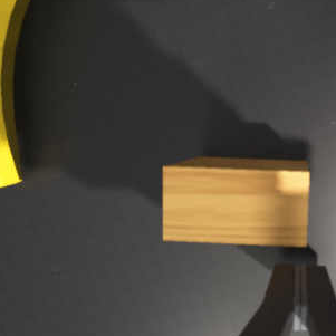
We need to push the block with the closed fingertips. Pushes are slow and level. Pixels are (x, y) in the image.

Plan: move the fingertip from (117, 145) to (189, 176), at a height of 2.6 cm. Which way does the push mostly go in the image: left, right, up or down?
right

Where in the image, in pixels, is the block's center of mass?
(245, 195)

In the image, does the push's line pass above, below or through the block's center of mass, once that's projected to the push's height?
Through it

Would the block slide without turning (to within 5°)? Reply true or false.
true
